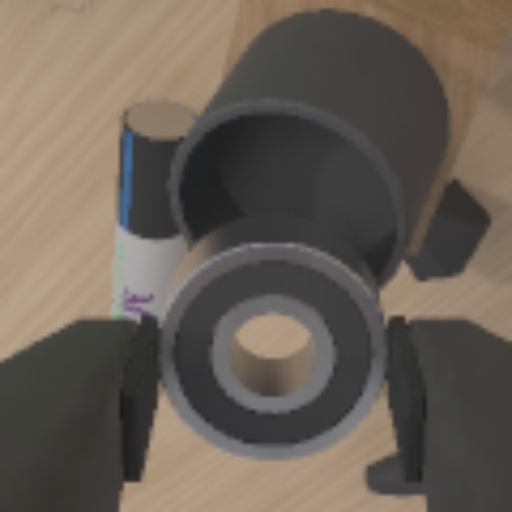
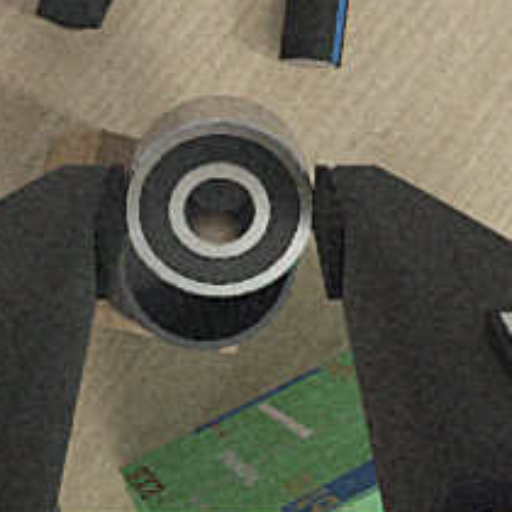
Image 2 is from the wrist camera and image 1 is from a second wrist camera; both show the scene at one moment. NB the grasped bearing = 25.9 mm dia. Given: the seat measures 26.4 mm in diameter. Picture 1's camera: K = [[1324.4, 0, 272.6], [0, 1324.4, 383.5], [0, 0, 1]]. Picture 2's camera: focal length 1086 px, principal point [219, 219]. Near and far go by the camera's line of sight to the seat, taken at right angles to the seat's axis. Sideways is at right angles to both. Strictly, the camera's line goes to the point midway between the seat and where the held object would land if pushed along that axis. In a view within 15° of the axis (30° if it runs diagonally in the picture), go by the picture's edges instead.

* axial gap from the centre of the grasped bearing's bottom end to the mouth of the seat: 6 mm
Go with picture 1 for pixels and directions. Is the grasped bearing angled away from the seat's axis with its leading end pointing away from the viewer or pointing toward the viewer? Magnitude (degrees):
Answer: away, 24°
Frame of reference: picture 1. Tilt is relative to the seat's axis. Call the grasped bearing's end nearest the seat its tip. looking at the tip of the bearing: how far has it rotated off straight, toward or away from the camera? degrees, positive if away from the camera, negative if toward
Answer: +24°
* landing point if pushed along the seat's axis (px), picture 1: [286, 292]
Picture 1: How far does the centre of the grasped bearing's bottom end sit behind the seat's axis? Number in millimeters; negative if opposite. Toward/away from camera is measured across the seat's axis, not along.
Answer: 10
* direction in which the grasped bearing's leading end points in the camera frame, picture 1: [0.00, -0.37, 0.93]
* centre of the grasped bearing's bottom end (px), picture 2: [219, 180]
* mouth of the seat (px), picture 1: [286, 214]
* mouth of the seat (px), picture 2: [209, 254]
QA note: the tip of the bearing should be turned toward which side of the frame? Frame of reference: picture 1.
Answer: Right
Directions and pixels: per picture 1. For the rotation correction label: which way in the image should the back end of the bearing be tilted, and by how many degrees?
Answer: Left, 8°
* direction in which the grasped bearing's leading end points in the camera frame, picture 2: [0.00, -0.37, 0.93]
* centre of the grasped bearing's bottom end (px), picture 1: [273, 319]
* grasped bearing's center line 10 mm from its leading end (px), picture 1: [273, 349]
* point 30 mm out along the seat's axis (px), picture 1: [199, 375]
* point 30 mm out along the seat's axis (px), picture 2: [278, 273]
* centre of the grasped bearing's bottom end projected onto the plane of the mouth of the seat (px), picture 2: [208, 180]
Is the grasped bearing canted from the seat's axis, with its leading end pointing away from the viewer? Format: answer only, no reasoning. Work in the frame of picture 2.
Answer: yes
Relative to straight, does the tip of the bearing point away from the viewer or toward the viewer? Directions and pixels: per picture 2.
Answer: away
